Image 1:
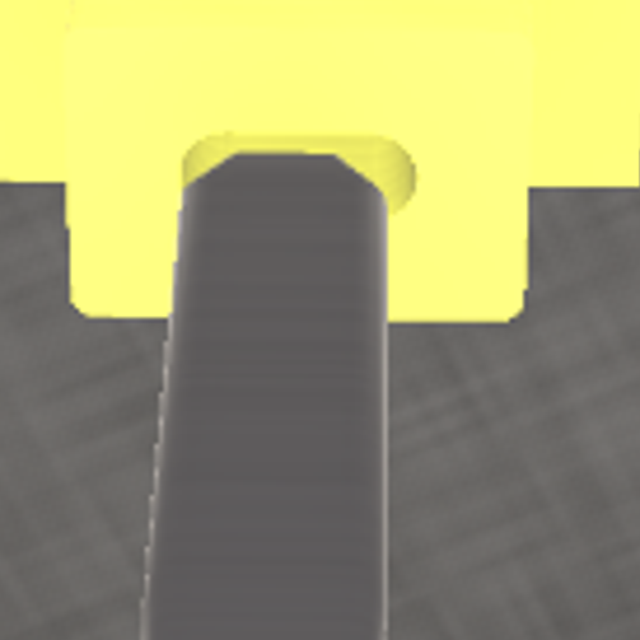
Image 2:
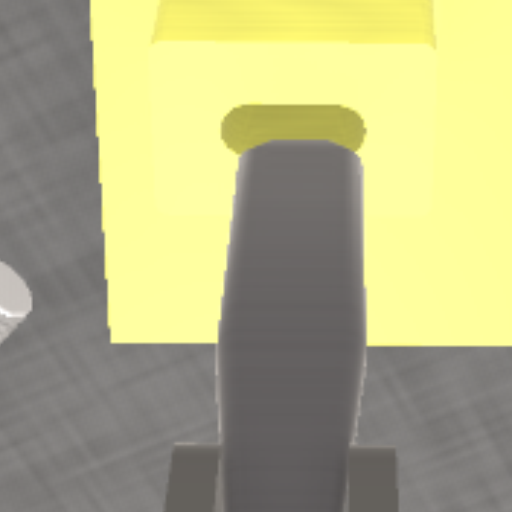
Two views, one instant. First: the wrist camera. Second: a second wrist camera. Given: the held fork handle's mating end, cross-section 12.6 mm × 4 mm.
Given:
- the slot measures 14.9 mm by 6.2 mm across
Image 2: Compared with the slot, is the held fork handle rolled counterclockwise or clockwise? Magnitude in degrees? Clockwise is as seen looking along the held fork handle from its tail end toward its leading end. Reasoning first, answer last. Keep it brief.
Across its leading end, its midline runs from (263, 150) to (338, 150)
Matched to the slot, that would run from (263, 150) to (338, 150)
So it's rolled about 0°
Final answer: 0°

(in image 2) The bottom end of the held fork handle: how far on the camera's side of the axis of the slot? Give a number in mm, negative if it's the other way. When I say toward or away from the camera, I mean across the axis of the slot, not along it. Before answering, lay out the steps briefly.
Image 2: leading end at (300, 150), slot at (293, 131)
Image 1: leading end at (284, 169), slot at (298, 177)
Let g be the gap along the axis, d the offset away from image 2's camera, and s the offset to the right in image 2
s ≈ 0.9 mm
In image 2 it looks 1.9 mm out along the axis: 0.48 g + 0.88 d = 1.9
In image 1 it looks -0.5 mm out along the axis: 0.46 g - 0.89 d - 0.01 s = -0.5
Solving: g = 1.5 mm, d = 1.3 mm
Final answer: -1.3

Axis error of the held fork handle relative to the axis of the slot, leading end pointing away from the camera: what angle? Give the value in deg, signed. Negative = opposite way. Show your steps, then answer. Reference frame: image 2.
If it were straight, the held fork handle would be seen about 29° from end-on
It's seen about 23° from end-on
Its tail end leans 29 - 23 = 6° toward the camera, so its leading end points away from the camera
Final answer: 6

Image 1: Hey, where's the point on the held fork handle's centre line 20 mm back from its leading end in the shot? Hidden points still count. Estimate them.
(276, 360)

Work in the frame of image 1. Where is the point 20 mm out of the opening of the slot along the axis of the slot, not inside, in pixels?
(292, 337)

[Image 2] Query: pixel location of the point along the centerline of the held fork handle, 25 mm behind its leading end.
(295, 259)

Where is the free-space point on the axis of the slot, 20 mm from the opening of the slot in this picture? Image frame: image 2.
(287, 234)

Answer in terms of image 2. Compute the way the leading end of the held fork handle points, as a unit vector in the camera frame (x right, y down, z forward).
[-0.01, -0.43, 0.90]

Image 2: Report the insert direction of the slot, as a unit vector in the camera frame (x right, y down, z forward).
[0.00, -0.52, 0.85]

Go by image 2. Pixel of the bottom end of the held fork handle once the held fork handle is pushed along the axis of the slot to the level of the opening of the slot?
(301, 143)

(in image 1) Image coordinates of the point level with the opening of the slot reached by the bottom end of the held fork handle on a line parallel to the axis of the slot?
(285, 157)

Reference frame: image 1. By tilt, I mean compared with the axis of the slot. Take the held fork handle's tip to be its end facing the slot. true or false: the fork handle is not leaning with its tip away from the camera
true
